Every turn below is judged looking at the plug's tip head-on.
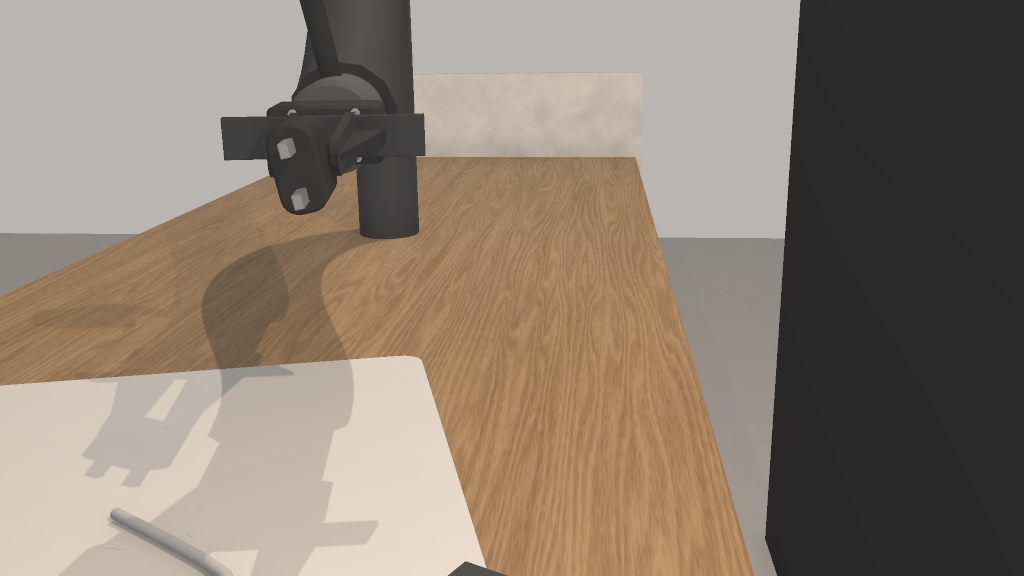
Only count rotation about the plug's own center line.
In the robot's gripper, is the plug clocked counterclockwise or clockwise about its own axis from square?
counterclockwise
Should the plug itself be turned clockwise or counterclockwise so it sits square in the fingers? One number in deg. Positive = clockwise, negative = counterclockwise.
11
